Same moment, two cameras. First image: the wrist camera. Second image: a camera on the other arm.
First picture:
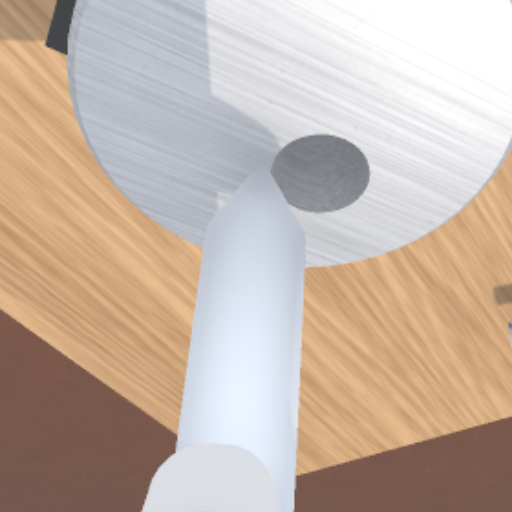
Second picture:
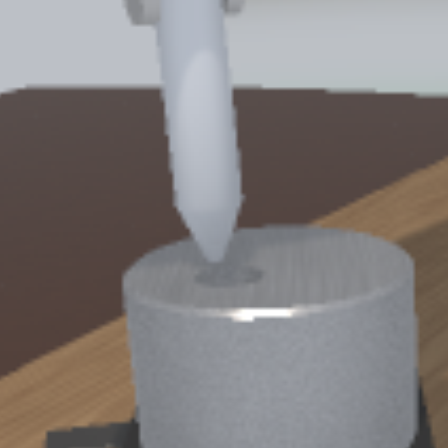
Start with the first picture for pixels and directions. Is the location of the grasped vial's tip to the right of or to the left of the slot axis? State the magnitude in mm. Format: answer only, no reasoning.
8.9 mm left

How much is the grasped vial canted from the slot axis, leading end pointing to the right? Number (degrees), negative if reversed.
0.6

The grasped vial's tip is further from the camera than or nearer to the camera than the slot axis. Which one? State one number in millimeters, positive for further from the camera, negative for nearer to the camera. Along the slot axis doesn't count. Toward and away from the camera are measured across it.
-0.2

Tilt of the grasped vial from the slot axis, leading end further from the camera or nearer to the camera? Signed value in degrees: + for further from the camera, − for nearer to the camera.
-0.4
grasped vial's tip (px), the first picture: (261, 178)
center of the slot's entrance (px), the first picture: (320, 175)
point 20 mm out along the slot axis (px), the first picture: (318, 274)
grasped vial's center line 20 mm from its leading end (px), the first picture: (251, 279)
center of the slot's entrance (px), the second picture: (229, 276)
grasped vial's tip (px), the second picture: (214, 259)
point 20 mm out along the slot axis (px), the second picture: (221, 184)
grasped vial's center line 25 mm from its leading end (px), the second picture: (203, 147)
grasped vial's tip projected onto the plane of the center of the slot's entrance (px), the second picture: (215, 265)
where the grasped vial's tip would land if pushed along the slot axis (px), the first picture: (261, 172)
